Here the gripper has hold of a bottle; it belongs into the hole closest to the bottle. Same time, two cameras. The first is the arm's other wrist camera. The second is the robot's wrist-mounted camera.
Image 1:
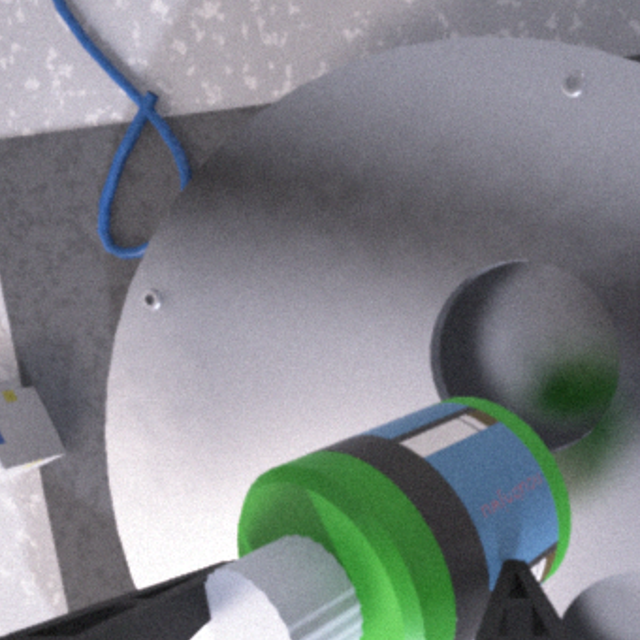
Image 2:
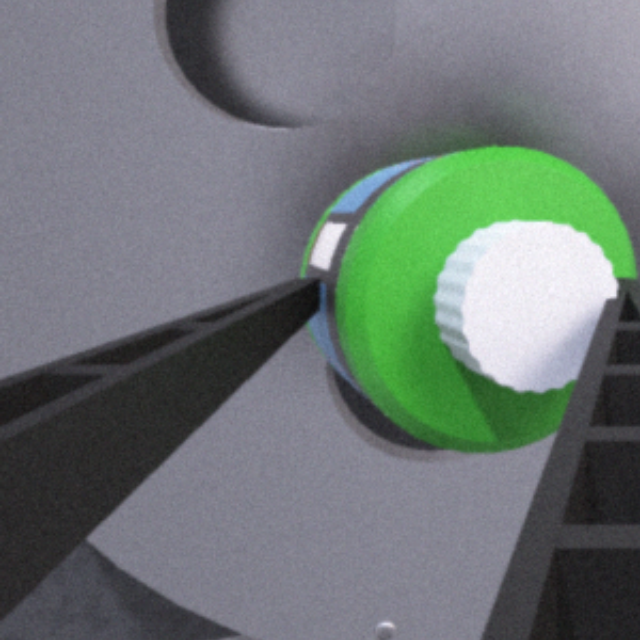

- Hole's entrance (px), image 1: [522, 360]
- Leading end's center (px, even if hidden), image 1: [489, 493]
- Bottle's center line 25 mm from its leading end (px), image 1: [403, 544]
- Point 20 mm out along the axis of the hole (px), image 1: [497, 371]
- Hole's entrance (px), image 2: [439, 358]
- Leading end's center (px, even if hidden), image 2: [423, 276]
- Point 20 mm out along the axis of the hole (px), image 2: [431, 391]
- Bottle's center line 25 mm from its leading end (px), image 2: [466, 286]
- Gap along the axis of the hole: 27.8 mm
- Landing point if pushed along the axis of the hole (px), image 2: [436, 247]
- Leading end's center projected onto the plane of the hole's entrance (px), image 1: [524, 461]
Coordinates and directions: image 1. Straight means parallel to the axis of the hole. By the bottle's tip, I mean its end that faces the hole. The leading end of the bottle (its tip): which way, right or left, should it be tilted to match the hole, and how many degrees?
Left, 20°
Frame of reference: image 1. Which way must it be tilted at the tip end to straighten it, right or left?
left
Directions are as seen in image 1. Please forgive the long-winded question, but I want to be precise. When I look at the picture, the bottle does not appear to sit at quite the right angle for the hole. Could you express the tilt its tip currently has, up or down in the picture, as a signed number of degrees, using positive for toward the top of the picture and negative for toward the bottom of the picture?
+7°
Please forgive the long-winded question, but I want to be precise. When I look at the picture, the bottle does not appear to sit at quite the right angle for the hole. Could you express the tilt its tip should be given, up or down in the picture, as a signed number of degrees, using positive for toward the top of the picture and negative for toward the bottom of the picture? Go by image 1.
-7°
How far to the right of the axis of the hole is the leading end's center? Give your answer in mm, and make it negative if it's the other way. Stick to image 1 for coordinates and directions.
0.2
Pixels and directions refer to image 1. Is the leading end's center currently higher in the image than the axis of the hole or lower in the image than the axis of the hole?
Lower
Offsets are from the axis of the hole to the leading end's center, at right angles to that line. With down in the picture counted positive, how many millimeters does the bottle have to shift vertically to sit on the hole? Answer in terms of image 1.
-24.3 mm
